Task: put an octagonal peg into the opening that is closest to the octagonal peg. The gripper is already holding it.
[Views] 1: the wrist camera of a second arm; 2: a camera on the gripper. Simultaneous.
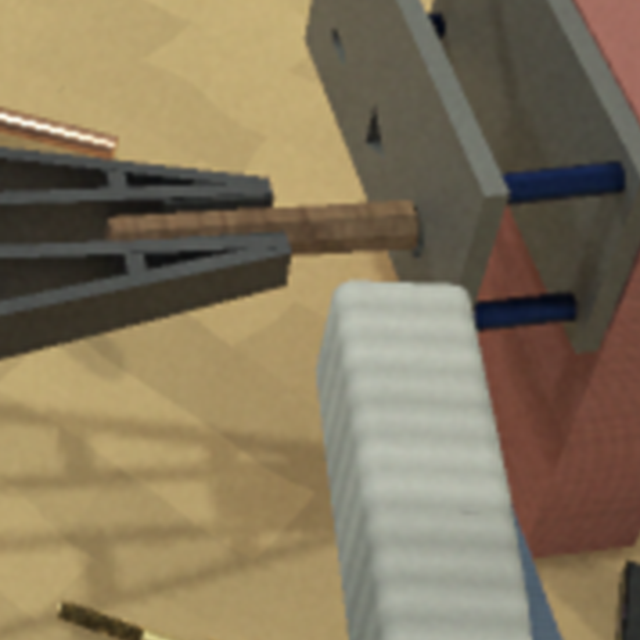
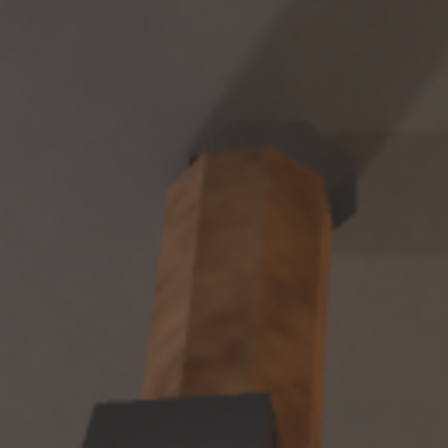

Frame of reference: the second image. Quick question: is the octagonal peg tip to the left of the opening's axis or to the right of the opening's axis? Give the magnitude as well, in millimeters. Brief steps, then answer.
Tip at [251, 200], opening at [273, 185]
Gap along the axis ≈ 0.4 mm
Pushed straight in, it lands at [251, 196]
Its miss has a component of 21.6 px to the left
Scale that way ≈ 19.58 px/mm
Offset = 21.6 / 19.58 = 1.1 mm
Answer: Left, 1.1 mm
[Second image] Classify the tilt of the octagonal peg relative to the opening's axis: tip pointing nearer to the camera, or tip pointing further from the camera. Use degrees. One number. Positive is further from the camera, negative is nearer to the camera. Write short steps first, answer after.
If it were straight, the octagonal peg would be seen about 40° from end-on
It's seen about 43° from end-on
Its rear end leans 43 - 40 = 3° further from the camera, so its tip points nearer to the camera
Answer: -3
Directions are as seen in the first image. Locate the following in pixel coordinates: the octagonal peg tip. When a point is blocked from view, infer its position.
[412, 224]
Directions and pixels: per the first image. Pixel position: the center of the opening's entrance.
[414, 232]
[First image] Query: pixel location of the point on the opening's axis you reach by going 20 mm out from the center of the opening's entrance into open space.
[292, 245]
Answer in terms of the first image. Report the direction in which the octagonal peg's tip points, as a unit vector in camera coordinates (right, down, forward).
[1.00, -0.06, 0.02]
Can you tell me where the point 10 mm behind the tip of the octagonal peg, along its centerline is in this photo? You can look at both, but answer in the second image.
[239, 341]
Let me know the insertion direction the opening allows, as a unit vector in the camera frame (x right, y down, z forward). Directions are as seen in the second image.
[-0.01, -0.64, 0.77]
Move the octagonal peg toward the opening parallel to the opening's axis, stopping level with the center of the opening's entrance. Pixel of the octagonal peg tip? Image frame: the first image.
[414, 224]
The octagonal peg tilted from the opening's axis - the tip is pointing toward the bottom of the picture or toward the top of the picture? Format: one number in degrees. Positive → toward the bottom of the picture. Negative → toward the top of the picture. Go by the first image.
3
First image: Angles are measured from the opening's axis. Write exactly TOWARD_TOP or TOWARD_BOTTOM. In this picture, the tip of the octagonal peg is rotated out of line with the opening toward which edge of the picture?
TOWARD_BOTTOM
